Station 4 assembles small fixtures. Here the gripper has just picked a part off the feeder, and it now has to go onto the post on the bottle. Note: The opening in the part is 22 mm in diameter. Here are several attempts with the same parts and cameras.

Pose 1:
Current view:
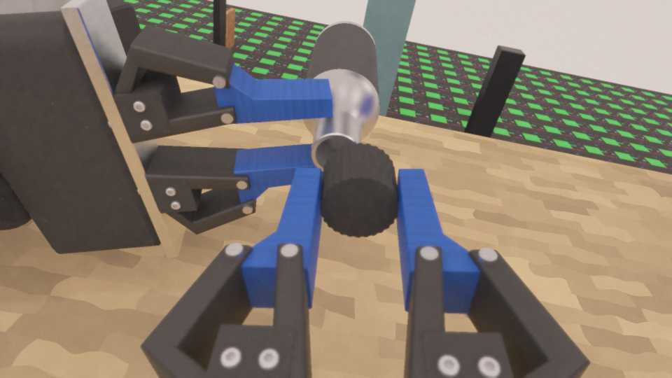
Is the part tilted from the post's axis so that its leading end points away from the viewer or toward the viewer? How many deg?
1.0° away
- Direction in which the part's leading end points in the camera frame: [0.04, -0.62, 0.78]

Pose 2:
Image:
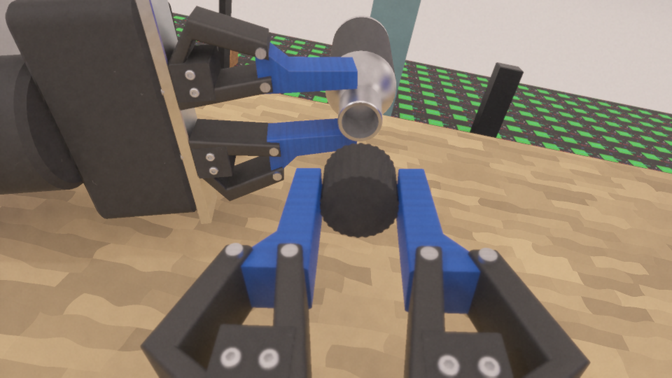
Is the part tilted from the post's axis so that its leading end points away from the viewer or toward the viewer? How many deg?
0.0°
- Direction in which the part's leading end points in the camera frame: [0.06, -0.60, 0.80]

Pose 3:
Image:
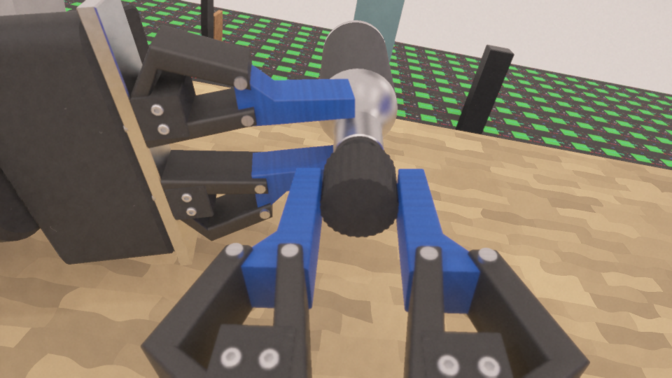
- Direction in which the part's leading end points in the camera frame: [0.06, -0.63, 0.77]

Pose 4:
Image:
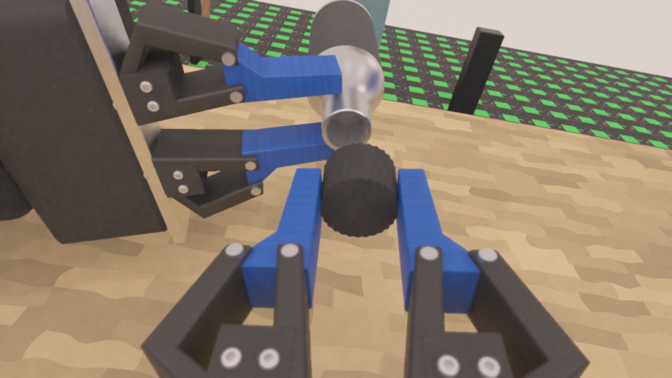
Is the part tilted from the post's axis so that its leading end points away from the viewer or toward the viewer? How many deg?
2.2° away
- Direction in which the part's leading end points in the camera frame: [0.06, -0.63, 0.77]

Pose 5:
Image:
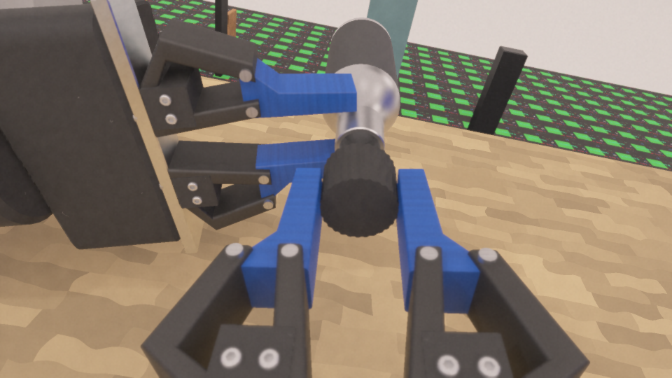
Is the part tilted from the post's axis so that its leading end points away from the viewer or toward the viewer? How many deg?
0.0°
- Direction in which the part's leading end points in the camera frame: [0.06, -0.63, 0.77]

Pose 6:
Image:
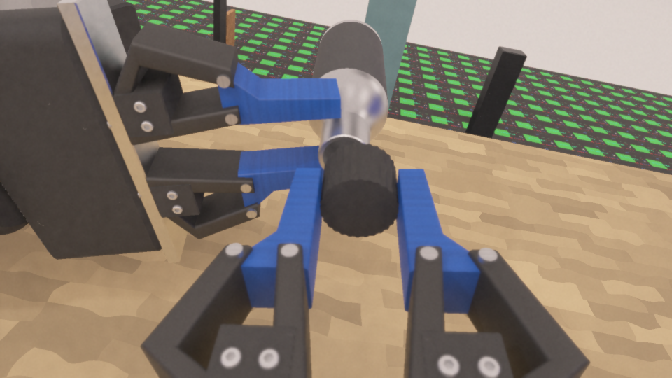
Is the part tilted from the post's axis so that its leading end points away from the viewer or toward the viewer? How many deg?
1.0° toward
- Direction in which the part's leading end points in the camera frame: [0.06, -0.65, 0.76]

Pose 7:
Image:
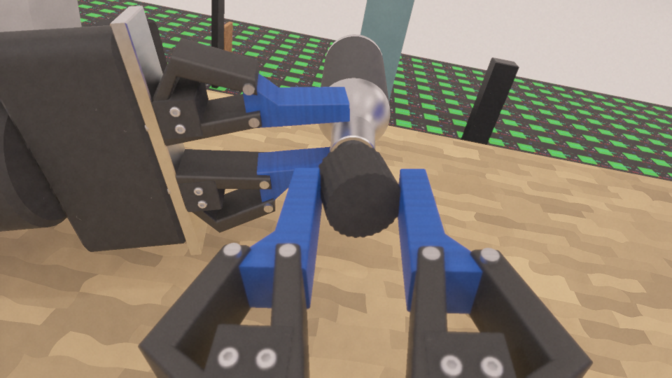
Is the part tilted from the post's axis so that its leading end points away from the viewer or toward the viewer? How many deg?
3.5° away
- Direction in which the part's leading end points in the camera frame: [-0.19, -0.55, 0.81]

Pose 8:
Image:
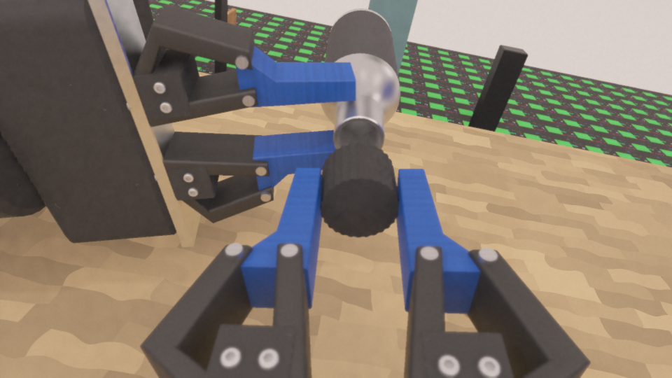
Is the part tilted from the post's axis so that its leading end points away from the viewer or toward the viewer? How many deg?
0.1° away
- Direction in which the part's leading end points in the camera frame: [0.01, -0.63, 0.77]
